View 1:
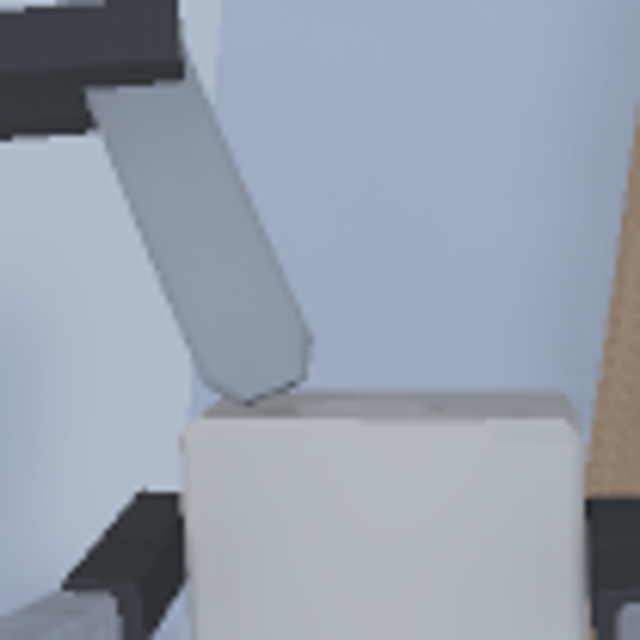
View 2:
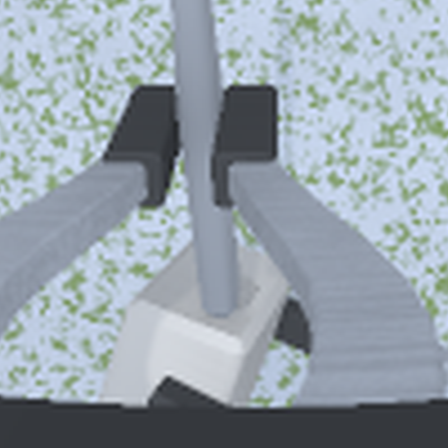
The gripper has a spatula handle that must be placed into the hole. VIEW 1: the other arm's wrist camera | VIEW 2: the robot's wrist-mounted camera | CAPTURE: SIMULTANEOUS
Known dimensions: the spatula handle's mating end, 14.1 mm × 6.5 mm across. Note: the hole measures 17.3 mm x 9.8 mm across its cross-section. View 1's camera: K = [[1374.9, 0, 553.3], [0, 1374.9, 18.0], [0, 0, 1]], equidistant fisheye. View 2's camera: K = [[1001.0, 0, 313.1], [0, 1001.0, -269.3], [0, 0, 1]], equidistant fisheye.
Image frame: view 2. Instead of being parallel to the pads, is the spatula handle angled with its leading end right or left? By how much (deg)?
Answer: 0°
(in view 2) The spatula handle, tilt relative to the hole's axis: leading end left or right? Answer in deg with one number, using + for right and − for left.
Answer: 16
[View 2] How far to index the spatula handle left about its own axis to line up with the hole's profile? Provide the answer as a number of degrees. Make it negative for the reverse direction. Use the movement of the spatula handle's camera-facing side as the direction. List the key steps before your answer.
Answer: Across its leading end, its midline runs from x=211, y=302 to x=233, y=302
Matched to the hole, that would run from x=212, y=300 to x=232, y=304
So it's rolled about 16° right
Answer: 16
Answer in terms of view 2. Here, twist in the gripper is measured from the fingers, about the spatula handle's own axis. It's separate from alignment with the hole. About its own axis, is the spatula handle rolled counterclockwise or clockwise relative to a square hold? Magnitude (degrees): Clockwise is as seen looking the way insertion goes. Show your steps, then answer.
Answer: Across its leading end, its midline runs from x=211, y=302 to x=233, y=302
Square in the fingers, that would run from x=211, y=302 to x=233, y=302
So it's rolled about 0°
Answer: 0°
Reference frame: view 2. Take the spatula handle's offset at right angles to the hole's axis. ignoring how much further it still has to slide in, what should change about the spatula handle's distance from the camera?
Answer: make it farther
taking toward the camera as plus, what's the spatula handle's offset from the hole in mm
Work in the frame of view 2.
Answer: +10.8 mm
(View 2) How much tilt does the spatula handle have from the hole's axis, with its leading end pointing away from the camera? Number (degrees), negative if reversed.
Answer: 24
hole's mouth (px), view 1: x=366, y=408
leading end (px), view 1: x=272, y=393
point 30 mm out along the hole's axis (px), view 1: x=362, y=150
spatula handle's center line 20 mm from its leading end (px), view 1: x=205, y=239
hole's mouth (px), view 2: x=230, y=288
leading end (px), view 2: x=222, y=302
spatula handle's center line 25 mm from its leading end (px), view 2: x=211, y=206
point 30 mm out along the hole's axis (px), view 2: x=274, y=153
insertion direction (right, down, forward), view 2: [-0.29, 0.95, -0.11]
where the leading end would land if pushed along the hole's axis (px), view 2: x=219, y=310
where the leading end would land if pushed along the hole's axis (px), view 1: x=273, y=409
